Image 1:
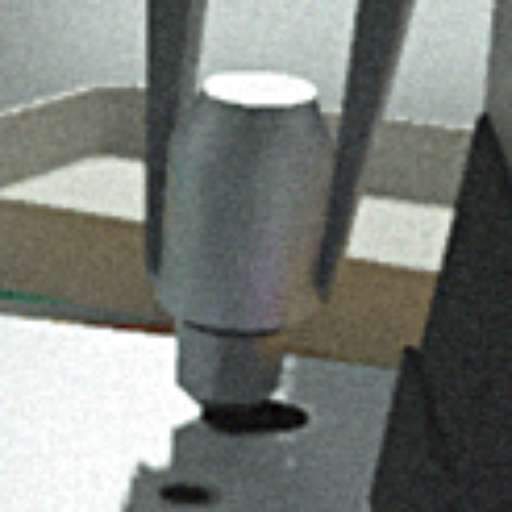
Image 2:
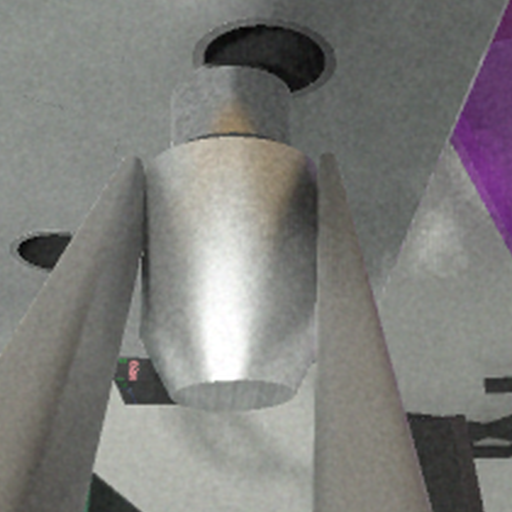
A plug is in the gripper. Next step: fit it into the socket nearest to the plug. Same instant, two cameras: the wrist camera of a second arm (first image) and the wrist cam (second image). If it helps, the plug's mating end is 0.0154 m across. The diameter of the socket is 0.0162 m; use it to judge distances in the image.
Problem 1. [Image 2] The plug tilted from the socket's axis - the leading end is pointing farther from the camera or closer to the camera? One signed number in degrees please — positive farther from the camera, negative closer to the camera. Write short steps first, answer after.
If it were straight, the plug would be seen about 56° from end-on
It's seen about 59° from end-on
Its rear end leans 59 - 56 = 3° farther from the camera, so its leading end points closer to the camera
So: -3
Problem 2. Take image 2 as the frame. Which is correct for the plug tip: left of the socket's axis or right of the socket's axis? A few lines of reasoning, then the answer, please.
Leading end at [231, 82], socket at [264, 61]
Gap along the axis ≈ 2.6 mm
Pushed straight in, it lands at [232, 66]
Its miss has a component of 31.8 px left
Scale that way ≈ 7.57 px/mm
Offset = 31.8 / 7.57 = 4.2 mm
So: left
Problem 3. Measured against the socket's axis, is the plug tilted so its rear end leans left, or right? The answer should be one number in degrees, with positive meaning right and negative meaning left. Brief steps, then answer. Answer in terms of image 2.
Leading end at [231, 82]
30 mm back along its center line: [233, 298]
If it were straight, that would be at [222, 293]
The difference has a component of 10.5 px right
At about 8.48 px/mm, that's 10.5 / 8.48 = 1.2 mm
Its rear end leans asin(1.2 / 30) = 2° that way, so its leading end points left
So: 2
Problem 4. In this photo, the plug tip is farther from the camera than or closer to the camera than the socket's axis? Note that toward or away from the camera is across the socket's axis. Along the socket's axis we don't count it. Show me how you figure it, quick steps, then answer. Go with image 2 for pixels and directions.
Image 2: leading end at [231, 82], socket at [264, 61]
Image 1: leading end at [224, 397], socket at [253, 415]
Let g be the gap along the axis, d the offset away from image 2's camera, and s the offset to the right in image 2
s ≈ -4.2 mm
In image 2 it looks 2.8 mm out along the axis: 0.82 g + 0.58 d + 0.01 s = 2.8
In image 1 it looks 2.3 mm out along the axis: 0.94 g - 0.33 d - 0.07 s = 2.3
Solving: g = 2.6 mm, d = 1.3 mm
So: farther
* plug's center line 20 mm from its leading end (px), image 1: [239, 257]
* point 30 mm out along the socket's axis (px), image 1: [273, 199]
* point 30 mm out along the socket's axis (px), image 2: [259, 270]
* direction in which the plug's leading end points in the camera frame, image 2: [-0.05, -0.90, 0.44]
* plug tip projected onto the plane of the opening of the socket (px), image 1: [222, 414]
